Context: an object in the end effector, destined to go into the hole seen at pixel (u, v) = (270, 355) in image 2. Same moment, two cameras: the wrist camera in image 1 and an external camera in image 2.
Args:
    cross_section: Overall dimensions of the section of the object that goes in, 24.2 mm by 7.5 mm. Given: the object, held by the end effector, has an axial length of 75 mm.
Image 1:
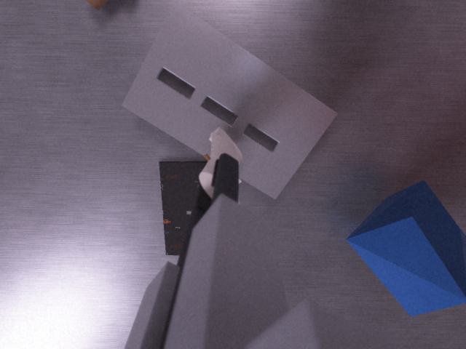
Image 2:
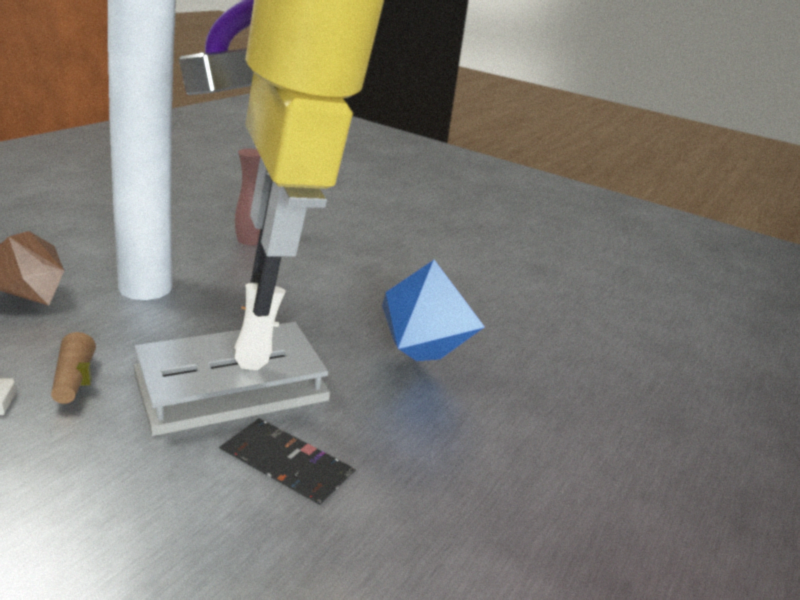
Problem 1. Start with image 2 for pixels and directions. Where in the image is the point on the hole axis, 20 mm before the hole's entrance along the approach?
(271, 333)
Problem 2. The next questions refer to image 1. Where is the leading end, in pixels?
(227, 138)
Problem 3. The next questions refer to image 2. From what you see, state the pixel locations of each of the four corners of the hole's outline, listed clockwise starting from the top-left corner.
(253, 355), (284, 350), (287, 355), (256, 361)
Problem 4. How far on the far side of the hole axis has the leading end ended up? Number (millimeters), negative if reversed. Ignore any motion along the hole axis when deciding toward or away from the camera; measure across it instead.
-18
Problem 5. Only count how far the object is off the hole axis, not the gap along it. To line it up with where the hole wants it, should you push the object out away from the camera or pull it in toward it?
Push out
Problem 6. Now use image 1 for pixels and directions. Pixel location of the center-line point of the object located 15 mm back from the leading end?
(226, 146)
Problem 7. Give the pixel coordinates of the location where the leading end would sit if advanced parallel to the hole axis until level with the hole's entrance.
(227, 138)
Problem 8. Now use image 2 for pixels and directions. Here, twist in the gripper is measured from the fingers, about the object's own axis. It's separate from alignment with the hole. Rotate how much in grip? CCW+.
+16°
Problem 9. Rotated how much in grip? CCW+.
-16°
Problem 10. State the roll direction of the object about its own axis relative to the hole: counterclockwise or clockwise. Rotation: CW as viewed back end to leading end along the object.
Clockwise
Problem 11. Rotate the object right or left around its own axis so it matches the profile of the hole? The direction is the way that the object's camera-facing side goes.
Right
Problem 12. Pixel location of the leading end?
(249, 367)
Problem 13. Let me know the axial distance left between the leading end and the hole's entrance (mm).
1
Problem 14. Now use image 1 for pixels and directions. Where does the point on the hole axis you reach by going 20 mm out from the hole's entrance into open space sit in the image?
(263, 142)
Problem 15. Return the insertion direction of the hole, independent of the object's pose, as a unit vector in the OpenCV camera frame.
[0.01, -0.28, 0.96]
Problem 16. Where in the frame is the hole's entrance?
(261, 138)
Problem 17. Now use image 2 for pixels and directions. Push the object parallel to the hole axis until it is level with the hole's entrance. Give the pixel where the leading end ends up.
(249, 368)
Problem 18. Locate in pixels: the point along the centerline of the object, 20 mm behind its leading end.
(253, 347)
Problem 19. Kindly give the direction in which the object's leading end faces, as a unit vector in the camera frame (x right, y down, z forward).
[-0.27, 0.78, 0.56]
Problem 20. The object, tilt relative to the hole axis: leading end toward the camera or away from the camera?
Away
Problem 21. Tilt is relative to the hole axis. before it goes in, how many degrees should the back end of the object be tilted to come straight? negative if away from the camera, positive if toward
-8°
